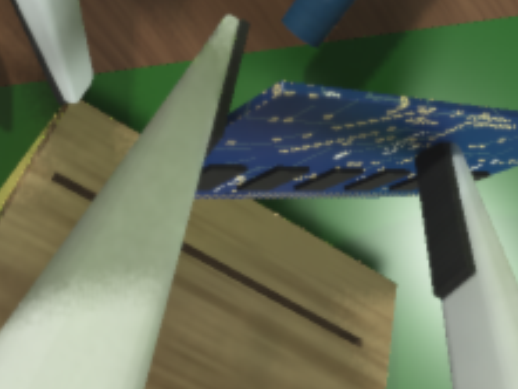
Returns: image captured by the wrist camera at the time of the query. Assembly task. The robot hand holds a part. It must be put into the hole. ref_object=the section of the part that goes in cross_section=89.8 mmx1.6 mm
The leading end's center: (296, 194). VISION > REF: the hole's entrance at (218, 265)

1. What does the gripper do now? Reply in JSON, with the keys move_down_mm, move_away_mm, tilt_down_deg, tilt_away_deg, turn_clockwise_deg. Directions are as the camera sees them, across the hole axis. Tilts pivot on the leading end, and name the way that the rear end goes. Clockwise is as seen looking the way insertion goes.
{"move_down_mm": 7.8, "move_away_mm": -7.1, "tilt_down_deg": 0, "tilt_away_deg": -3, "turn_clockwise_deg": 27}
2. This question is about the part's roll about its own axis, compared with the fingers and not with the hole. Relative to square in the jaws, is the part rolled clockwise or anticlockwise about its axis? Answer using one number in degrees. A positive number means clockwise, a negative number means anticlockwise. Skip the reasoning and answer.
-28
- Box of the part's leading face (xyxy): [116, 190, 423, 200]
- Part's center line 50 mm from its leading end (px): (470, 119)
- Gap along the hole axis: 28.3 mm
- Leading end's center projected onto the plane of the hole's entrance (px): (232, 222)
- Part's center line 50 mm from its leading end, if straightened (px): (462, 122)
